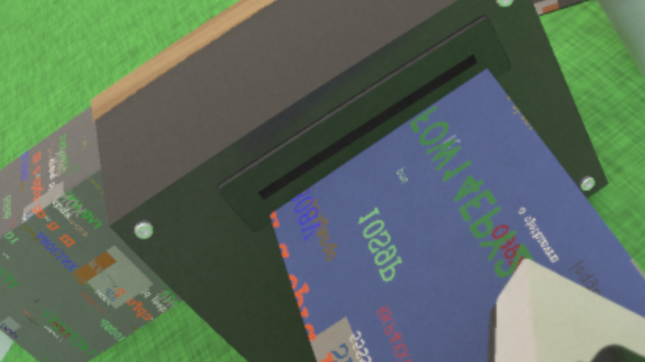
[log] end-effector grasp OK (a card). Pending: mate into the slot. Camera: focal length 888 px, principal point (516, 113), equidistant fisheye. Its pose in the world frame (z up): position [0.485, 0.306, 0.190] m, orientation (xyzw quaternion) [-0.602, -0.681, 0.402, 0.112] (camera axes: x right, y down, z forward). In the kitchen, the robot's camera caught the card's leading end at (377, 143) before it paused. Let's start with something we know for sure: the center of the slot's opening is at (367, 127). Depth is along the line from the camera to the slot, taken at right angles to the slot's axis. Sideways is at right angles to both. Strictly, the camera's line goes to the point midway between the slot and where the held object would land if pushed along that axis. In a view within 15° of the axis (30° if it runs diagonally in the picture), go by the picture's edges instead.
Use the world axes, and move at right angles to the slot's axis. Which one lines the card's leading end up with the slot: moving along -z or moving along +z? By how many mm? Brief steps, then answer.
Move right ≈ 0.0 mm, along [-0.69, 0.72, -0.01]
Move farther from the camera ≈ 3.8 mm, along [0.01, -0.01, -1.00]
z: 0.0 × -0.01 + 3.8 × -1.0 = -3.8 mm
Answer: 3.8 mm -z
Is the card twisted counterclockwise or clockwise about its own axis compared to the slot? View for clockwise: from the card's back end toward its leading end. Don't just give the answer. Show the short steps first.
Across its leading end, its midline runs from (276, 211) to (481, 73)
Matched to the slot, that would run from (271, 206) to (485, 79)
So it's rolled about 4° counterclockwise
Answer: counterclockwise
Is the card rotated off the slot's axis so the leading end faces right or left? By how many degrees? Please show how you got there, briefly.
Leading end at (377, 143)
50 mm back along its center line: (464, 312)
If it were straight, that would be at (479, 302)
The difference has a component of 17.9 px left
At about 6.13 px/mm, that's 17.9 / 6.13 = 2.9 mm
Its back end leans asin(2.9 / 50) = 3° that way, so its leading end points right
Answer: 3 degrees right
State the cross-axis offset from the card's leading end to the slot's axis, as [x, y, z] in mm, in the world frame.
[0.0, 0.0, -3.8]
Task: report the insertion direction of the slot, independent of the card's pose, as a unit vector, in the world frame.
[-0.72, -0.69, 0.00]
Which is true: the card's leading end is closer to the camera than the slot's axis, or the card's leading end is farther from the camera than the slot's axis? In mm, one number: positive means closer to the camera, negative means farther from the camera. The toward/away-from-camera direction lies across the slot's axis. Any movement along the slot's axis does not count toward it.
3.8
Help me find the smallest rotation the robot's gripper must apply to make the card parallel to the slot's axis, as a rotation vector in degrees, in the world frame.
[0, 0, 3]
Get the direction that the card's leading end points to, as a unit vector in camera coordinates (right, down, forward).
[-0.40, -0.53, 0.75]
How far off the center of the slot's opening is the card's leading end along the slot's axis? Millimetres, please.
11.5 mm
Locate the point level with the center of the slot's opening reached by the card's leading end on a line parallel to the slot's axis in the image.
(360, 115)
